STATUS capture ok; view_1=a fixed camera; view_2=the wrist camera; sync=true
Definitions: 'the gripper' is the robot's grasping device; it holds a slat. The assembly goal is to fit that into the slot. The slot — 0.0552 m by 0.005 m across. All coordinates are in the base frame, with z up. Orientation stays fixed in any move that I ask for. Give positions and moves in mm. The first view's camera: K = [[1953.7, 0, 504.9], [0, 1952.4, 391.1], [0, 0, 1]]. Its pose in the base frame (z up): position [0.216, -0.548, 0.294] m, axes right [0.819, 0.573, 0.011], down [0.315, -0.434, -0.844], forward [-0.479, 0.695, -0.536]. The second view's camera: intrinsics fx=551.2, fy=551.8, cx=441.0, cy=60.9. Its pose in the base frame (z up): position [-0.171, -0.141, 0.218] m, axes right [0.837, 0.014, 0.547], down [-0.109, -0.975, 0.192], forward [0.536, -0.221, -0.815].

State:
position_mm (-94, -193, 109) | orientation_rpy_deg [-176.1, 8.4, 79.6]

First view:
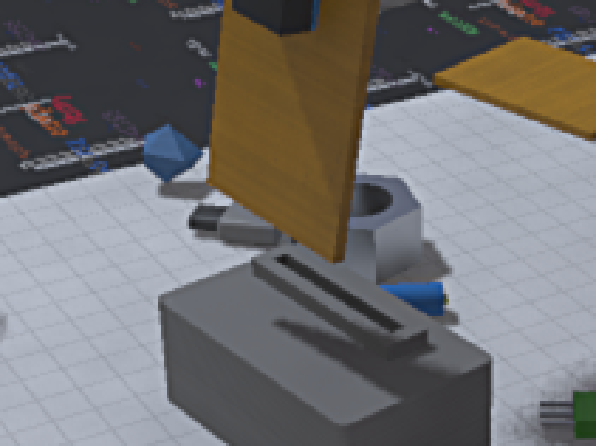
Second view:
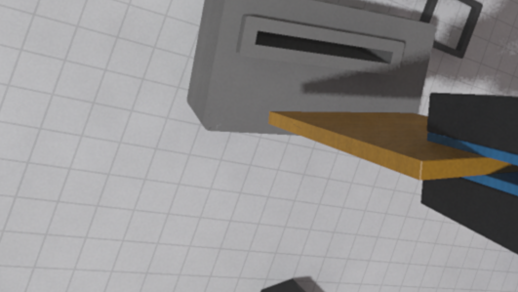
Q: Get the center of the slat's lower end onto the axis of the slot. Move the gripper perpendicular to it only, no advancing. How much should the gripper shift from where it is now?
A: (6, 18, 0)

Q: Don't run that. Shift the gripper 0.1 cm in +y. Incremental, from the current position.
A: (0, 1, 0)
